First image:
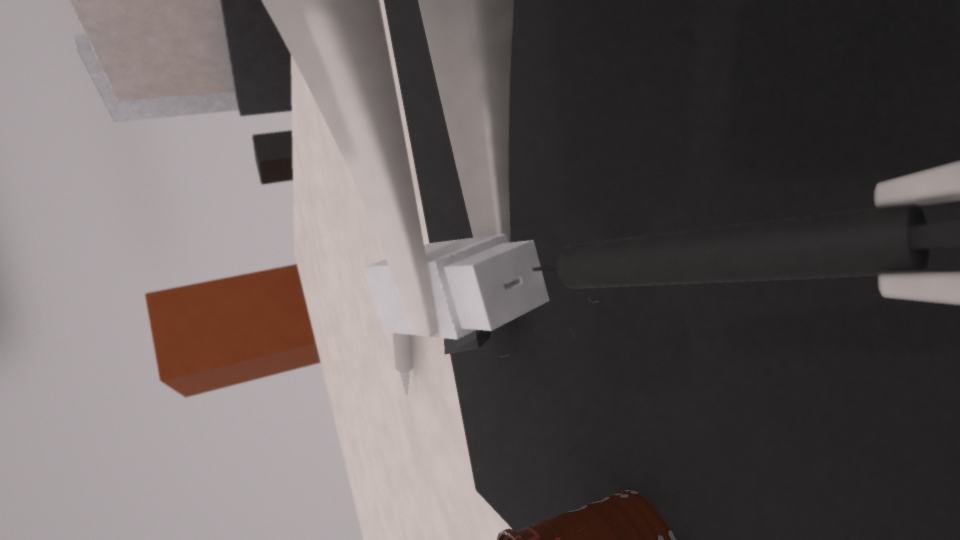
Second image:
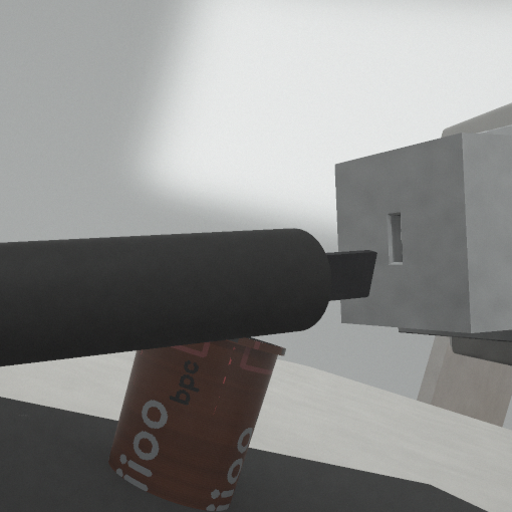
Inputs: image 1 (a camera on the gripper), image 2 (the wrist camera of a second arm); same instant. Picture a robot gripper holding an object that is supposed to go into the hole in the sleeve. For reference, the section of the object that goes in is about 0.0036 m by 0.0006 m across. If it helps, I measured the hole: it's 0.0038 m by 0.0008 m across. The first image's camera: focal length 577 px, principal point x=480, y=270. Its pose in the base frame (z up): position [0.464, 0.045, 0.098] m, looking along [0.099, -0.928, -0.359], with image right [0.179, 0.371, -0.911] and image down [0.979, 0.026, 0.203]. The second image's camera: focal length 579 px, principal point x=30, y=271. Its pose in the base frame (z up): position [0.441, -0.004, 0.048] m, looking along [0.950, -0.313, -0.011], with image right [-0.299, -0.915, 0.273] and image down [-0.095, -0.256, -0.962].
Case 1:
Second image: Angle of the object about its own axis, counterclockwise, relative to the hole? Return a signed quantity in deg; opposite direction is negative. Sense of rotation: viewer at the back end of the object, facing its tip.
-17

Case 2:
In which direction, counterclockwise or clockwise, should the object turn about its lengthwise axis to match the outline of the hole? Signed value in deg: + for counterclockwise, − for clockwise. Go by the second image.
17

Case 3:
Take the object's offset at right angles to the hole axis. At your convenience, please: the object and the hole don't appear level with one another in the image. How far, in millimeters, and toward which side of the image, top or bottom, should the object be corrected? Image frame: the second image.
Toward the top, 3 mm

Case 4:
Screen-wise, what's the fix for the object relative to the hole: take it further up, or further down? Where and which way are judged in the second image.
Take it further up on the screen.

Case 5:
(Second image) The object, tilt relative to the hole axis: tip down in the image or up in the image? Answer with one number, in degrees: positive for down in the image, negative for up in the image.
-2

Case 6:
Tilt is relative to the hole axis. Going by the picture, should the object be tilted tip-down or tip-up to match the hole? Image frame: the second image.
tip-down

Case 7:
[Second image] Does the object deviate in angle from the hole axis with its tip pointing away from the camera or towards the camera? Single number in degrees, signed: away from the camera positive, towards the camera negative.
1

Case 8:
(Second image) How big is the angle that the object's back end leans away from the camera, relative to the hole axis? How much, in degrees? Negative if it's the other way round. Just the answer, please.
-1

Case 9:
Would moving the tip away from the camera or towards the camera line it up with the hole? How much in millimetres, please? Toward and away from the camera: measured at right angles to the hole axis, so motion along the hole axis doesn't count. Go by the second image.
away, 2 mm

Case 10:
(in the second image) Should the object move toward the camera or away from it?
away
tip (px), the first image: x=539, y=269
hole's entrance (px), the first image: x=513, y=283
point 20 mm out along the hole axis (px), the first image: x=604, y=281
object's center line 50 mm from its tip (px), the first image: x=891, y=240
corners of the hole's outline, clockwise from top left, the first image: x=504, y=285, x=520, y=278, x=521, y=282, x=505, y=289
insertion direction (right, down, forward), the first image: [-0.62, 0.03, 0.79]
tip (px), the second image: x=369, y=273
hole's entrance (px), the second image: x=394, y=238
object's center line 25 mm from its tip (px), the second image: x=66, y=298
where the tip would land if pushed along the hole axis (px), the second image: x=414, y=271
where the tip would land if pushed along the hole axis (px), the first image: x=521, y=270

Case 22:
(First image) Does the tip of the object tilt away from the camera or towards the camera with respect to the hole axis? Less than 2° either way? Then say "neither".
neither

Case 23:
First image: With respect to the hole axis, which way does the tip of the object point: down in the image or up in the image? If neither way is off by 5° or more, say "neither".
neither

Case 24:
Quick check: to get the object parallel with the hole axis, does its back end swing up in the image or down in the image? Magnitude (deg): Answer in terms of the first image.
down, 1°

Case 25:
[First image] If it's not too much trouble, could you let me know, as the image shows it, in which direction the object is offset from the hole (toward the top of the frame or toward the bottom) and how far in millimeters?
Toward the top of the frame, 2 mm

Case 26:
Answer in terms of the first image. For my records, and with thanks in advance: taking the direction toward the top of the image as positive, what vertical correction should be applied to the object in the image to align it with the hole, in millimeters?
-2 mm
